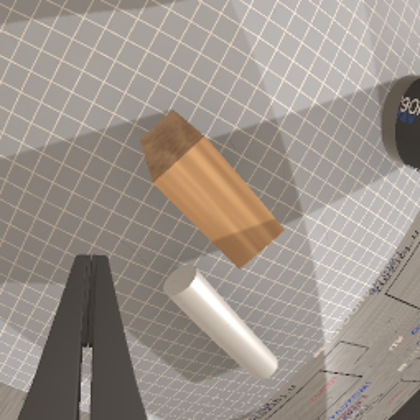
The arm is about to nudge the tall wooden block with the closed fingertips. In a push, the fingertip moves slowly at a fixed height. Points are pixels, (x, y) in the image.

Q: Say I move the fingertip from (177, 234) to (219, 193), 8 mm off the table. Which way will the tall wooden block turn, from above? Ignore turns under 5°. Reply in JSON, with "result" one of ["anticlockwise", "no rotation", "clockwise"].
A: {"result": "anticlockwise"}
